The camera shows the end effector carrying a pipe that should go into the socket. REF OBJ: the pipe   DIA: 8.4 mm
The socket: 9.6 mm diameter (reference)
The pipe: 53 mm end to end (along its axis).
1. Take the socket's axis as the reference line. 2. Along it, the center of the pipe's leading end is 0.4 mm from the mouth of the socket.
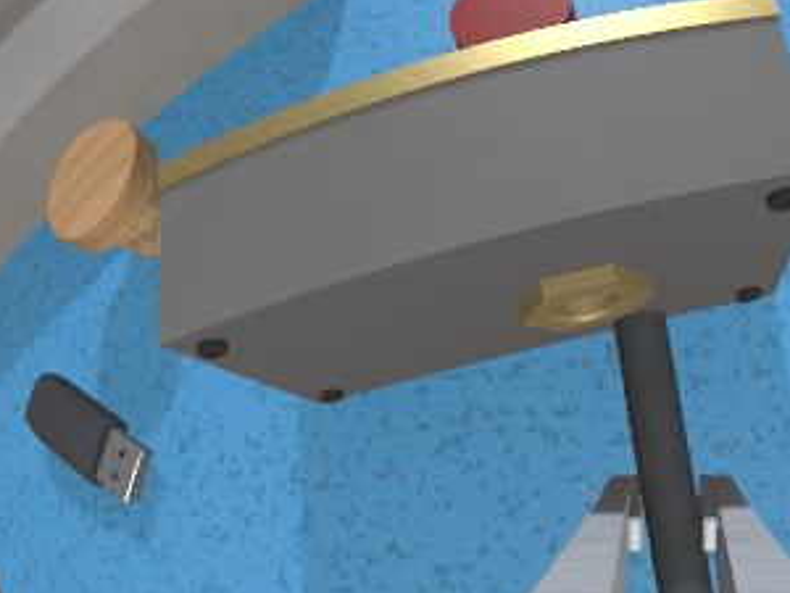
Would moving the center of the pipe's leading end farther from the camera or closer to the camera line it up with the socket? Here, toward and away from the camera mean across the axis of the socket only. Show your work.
Leading end at (639, 319), socket at (587, 309)
Gap along the axis ≈ 0.4 mm
Pushed straight in, it lands at (638, 316)
Its miss has a component of 18.9 px farther from the camera
Scale that way ≈ 1.96 px/mm
Offset = 18.9 / 1.96 = 9.6 mm
Answer: Closer
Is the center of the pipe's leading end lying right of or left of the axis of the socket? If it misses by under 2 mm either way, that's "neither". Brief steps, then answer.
Leading end at (639, 319), socket at (587, 309)
Gap along the axis ≈ 0.4 mm
Pushed straight in, it lands at (638, 316)
Its miss has a component of 48.2 px right
Scale that way ≈ 6.53 px/mm
Offset = 48.2 / 6.53 = 7.4 mm
Answer: Right
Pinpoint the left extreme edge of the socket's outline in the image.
(555, 316)
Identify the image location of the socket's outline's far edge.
(590, 318)
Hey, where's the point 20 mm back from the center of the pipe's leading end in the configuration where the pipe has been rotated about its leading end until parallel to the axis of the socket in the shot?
(668, 440)
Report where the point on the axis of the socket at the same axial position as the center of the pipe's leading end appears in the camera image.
(588, 311)
